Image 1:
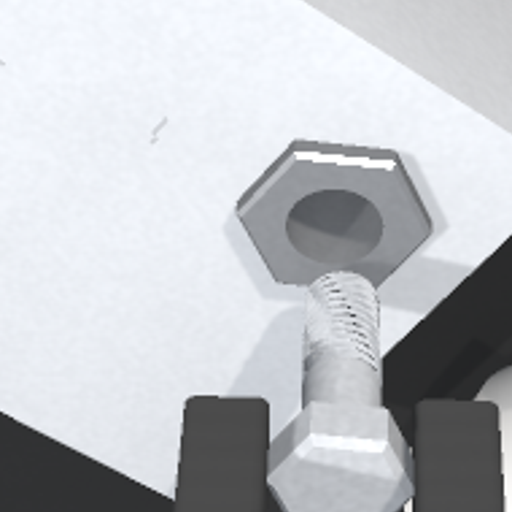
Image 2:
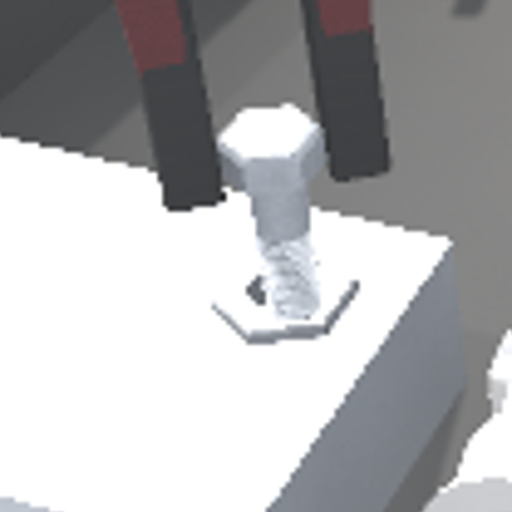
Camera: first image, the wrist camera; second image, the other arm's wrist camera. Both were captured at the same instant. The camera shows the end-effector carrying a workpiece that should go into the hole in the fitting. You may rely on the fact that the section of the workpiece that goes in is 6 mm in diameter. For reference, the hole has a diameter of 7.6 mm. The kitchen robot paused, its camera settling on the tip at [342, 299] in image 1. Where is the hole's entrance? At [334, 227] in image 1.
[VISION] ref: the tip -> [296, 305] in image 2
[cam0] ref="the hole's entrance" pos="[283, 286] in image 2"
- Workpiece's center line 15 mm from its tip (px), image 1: [341, 430]
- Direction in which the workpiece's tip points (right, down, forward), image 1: [-0.02, -0.58, 0.81]
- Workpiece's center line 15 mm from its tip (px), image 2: [277, 185]
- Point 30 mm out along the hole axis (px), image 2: [243, 51]
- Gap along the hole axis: 1.9 mm
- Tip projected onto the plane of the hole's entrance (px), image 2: [298, 319]
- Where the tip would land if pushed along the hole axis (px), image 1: [342, 282]
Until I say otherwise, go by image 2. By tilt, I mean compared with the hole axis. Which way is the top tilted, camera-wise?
Away from the camera.
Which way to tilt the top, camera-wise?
Toward the camera.
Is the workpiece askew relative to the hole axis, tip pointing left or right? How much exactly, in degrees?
0°
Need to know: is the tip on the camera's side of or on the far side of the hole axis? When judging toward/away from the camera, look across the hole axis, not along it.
Camera's side
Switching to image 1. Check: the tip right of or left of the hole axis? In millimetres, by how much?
0.7 mm right
